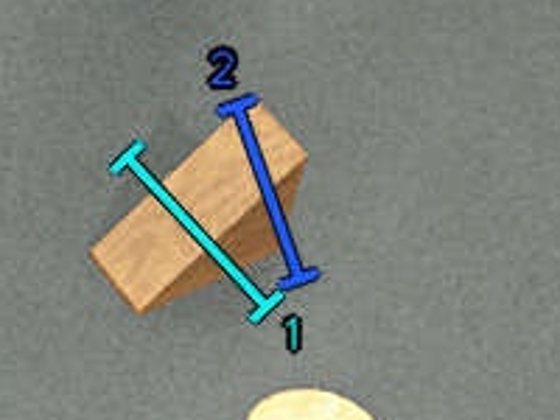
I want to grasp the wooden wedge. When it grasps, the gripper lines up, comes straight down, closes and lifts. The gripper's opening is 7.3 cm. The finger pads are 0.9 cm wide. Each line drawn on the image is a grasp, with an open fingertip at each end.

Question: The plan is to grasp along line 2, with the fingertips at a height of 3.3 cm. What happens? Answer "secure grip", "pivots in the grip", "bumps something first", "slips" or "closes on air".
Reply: secure grip
